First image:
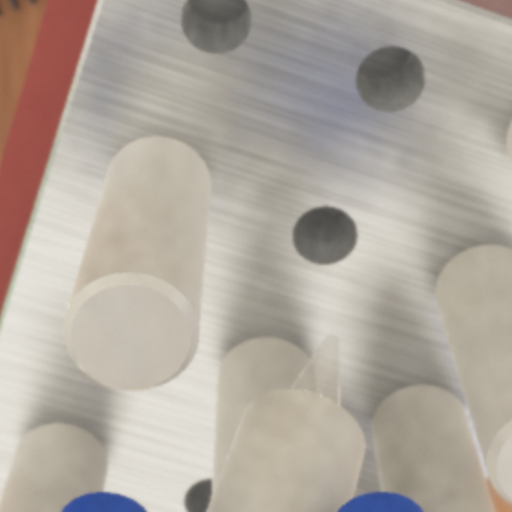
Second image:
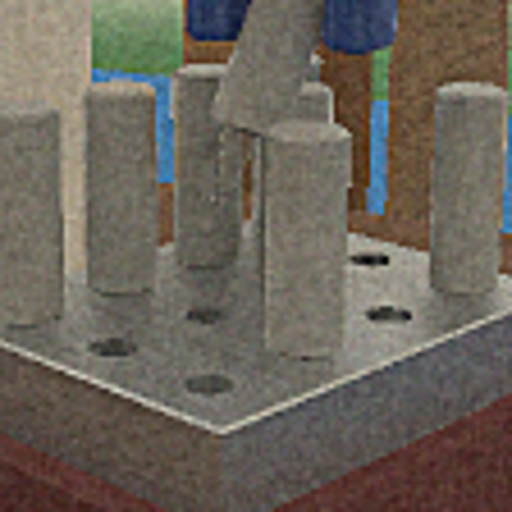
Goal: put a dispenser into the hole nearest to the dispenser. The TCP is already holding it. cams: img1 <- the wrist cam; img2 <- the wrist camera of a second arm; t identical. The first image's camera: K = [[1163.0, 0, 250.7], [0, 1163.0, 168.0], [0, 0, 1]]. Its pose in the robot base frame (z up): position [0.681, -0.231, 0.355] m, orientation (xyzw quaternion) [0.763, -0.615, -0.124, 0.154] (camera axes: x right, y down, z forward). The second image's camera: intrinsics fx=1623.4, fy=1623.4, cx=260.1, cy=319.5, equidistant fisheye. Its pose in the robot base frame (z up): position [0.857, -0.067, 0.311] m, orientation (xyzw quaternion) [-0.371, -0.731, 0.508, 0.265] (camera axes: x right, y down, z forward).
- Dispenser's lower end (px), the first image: x=332, y=338
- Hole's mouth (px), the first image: x=325, y=235
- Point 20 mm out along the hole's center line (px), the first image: x=333, y=301
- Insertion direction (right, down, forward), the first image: [0.00, -0.39, 0.92]
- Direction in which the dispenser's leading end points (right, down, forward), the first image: [0.27, -0.57, 0.77]
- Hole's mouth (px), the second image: x=208, y=315
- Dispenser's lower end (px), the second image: x=217, y=202
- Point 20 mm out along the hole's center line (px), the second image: x=208, y=222
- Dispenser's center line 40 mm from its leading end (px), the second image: x=286, y=17
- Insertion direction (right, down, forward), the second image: [-0.01, 0.94, 0.34]
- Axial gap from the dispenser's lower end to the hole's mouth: 23.2 mm
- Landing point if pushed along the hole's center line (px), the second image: x=217, y=309
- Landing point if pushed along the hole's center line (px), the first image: x=323, y=259
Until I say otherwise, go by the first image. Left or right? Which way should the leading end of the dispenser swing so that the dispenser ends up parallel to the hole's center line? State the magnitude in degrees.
Left, 17°
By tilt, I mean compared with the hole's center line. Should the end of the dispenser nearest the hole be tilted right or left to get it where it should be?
left
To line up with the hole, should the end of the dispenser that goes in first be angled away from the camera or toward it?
away
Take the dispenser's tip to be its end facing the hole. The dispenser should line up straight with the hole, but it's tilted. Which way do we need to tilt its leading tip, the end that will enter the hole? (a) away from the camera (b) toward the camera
a
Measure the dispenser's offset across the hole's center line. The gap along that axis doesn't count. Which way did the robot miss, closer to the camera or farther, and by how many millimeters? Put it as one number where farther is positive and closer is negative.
+3.9 mm
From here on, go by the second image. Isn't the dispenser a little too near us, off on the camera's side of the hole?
No
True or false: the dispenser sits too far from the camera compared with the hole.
True
